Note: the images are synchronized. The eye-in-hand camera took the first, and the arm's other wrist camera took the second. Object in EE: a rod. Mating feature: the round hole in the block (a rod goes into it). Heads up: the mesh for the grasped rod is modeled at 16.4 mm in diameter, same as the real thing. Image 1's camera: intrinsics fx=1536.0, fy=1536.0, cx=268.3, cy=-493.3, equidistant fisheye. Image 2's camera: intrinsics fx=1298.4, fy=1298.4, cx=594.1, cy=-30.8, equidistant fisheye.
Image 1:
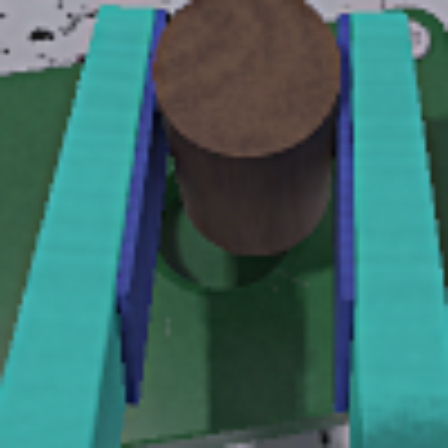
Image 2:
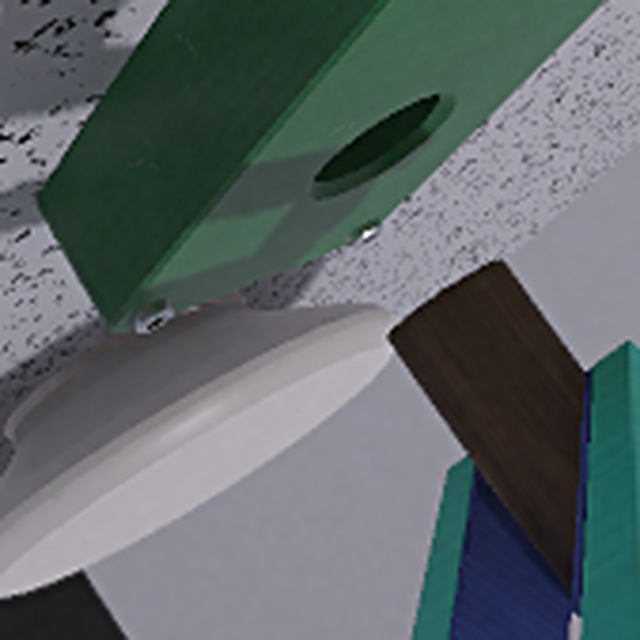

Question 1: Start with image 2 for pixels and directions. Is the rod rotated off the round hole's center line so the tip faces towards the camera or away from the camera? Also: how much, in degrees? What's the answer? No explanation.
0°
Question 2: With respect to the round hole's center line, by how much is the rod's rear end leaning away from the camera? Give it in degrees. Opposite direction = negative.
0
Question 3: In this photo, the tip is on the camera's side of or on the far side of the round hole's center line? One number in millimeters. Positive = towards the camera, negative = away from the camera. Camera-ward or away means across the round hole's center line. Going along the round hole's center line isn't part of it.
-1.4
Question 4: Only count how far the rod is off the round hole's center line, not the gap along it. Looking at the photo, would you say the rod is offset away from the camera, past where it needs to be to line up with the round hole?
Yes
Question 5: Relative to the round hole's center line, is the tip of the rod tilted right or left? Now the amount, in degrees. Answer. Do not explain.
0°
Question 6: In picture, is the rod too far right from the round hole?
No
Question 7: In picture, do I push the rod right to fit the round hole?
Yes
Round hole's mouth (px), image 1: [222, 216]
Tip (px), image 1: [255, 185]
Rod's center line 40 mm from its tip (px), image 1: [246, 69]
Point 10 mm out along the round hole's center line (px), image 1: [219, 196]
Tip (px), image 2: [445, 299]
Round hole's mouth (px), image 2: [383, 147]
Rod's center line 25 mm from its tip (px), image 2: [572, 476]
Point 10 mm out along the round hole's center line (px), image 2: [431, 216]
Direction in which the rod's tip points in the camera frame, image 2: [-0.59, -0.77, 0.26]
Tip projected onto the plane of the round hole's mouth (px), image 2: [355, 169]
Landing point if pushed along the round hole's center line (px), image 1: [258, 223]
